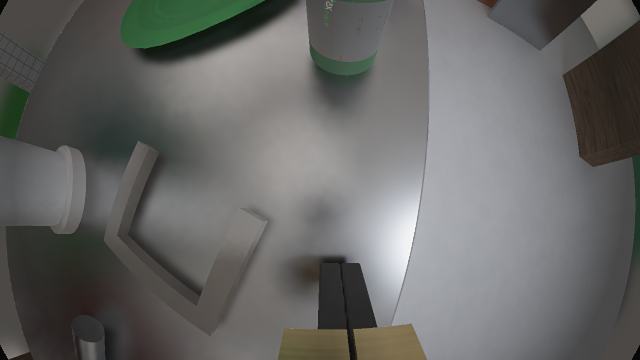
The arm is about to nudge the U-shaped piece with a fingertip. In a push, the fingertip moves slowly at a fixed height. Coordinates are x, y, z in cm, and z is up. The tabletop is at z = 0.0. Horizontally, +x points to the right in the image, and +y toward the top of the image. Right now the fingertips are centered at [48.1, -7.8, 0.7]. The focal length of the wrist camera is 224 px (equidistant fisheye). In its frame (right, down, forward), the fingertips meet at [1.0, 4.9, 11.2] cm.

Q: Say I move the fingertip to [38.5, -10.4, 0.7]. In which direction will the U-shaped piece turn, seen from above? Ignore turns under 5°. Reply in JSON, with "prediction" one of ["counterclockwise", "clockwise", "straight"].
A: {"prediction": "clockwise"}

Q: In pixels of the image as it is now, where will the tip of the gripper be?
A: [184, 298]

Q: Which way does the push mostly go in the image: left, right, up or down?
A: left

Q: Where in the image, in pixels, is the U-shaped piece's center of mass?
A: [161, 248]

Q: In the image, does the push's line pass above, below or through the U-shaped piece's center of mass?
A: Below it
